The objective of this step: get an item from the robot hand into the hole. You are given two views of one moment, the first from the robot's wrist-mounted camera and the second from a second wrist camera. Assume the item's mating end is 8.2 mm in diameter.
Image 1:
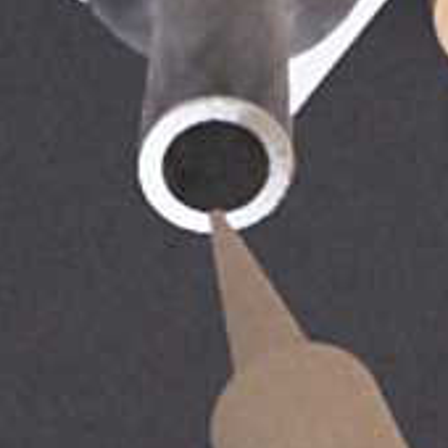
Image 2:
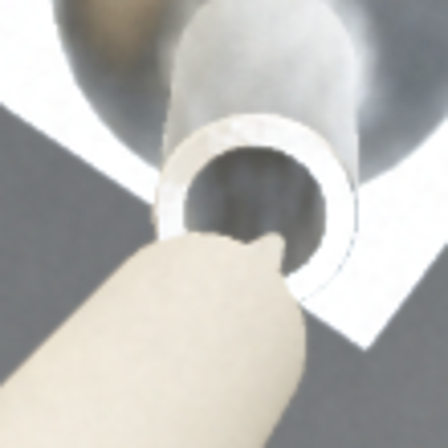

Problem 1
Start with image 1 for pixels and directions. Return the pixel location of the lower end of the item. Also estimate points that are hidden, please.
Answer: [216, 216]
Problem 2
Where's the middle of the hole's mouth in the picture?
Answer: [215, 167]
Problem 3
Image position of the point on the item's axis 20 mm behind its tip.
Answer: [253, 311]
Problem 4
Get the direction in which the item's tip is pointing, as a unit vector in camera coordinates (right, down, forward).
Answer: [-0.31, -0.25, 0.92]
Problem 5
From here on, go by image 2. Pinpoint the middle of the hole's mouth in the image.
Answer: [255, 215]
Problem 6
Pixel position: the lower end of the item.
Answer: [273, 243]
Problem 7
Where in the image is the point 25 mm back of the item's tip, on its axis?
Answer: [228, 302]
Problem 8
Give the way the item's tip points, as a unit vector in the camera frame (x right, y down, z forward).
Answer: [0.17, 0.02, 0.98]
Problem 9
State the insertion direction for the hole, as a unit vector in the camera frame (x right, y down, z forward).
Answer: [0.07, -0.17, 0.98]
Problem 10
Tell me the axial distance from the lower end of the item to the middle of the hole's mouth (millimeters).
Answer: 7.1
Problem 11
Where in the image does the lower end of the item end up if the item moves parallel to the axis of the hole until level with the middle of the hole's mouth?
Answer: [275, 212]
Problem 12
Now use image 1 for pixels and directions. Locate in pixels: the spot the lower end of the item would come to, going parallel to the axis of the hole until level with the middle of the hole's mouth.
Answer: [217, 180]
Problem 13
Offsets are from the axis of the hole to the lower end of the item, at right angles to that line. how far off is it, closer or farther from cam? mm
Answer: farther, 1.5 mm
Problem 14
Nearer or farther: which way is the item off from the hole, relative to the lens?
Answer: Farther
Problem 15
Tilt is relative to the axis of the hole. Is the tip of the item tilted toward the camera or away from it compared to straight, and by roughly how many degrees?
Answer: Away from the camera, 7°
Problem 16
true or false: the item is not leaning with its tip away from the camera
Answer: false
